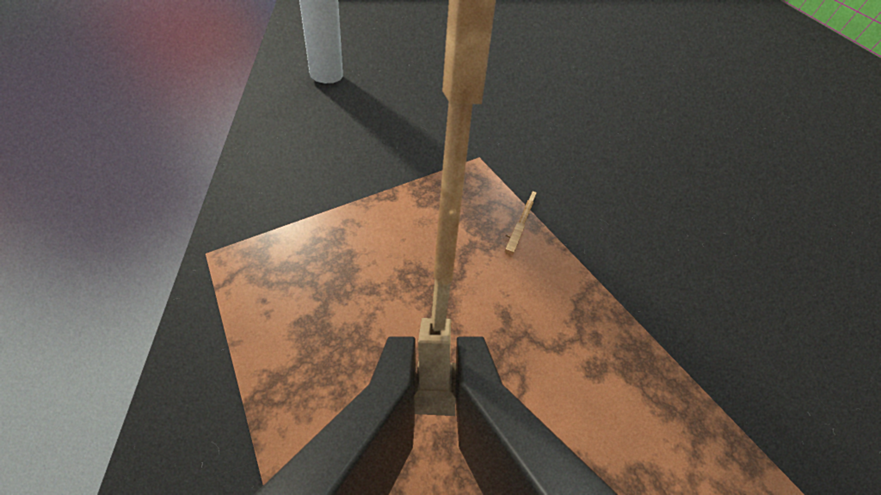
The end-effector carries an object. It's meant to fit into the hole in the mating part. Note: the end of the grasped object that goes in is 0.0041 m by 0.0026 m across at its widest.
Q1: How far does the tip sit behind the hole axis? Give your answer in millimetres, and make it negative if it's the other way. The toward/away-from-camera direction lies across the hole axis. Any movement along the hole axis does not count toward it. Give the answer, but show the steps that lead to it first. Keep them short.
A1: Tip at (438, 324), hole at (435, 329)
Gap along the axis ≈ 3.2 mm
Pushed straight in, it lands at (438, 335)
Its miss has a component of 6.1 px toward the viewer
Scale that way ≈ 2.81 px/mm
Offset = 6.1 / 2.81 = 2.2 mm
So: -2.2

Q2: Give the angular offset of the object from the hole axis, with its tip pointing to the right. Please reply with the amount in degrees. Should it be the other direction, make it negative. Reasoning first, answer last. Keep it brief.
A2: Tip at (438, 324)
50 mm back along its center line: (461, 93)
If it were straight, that would be at (436, 87)
The difference has a component of 23.7 px to the right
At about 6.26 px/mm, that's 23.7 / 6.26 = 3.8 mm
Its back end leans asin(3.8 / 50) = 4° that way, so its tip points to the left
So: -4

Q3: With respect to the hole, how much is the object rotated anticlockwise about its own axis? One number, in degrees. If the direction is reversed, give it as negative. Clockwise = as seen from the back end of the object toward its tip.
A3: +11

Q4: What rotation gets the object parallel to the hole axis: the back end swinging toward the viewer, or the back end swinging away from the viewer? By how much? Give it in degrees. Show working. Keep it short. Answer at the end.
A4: If it were straight, the object would be seen about 51° from end-on
It's seen about 44° from end-on
Its back end leans 51 - 44 = 7° toward the viewer, so its tip points away from the viewer
So: 7 degrees away

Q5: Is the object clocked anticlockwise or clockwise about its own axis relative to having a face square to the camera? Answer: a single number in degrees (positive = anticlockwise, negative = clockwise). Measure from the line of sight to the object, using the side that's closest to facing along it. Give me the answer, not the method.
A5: +12
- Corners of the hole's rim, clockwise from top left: (430, 323), (441, 323), (440, 335), (428, 334)
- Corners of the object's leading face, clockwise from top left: (431, 318), (442, 317), (444, 330), (433, 331)
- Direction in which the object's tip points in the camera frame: [-0.07, 0.82, 0.56]
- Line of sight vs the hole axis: 50 degrees
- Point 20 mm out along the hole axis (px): (434, 255)
